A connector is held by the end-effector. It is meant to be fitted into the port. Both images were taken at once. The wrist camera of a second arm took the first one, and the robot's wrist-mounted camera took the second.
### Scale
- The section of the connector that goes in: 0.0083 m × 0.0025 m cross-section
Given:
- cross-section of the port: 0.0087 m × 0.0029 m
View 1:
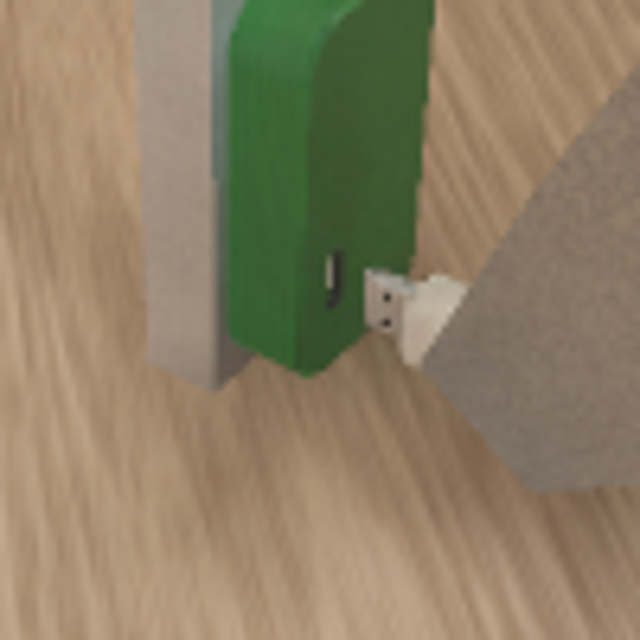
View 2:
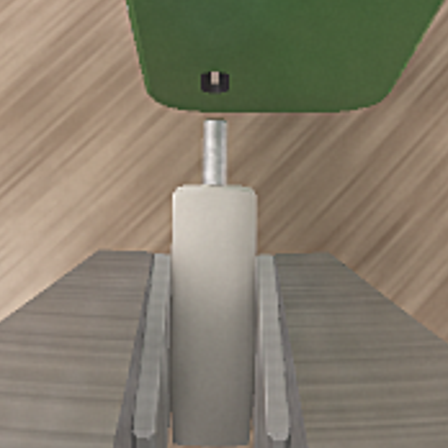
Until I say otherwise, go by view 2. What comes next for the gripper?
It's lined up and straight, so push it straight in.
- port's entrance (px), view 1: (335, 279)
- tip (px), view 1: (369, 293)
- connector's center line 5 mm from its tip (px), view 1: (404, 310)
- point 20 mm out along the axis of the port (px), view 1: (479, 345)
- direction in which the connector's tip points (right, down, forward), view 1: [-0.81, -0.40, 0.43]
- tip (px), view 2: (215, 126)
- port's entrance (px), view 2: (214, 82)
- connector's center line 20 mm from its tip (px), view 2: (212, 320)
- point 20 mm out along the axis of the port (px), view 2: (211, 273)
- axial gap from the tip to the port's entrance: 4.7 mm
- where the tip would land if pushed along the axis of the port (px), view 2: (216, 83)
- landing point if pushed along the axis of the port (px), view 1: (336, 278)
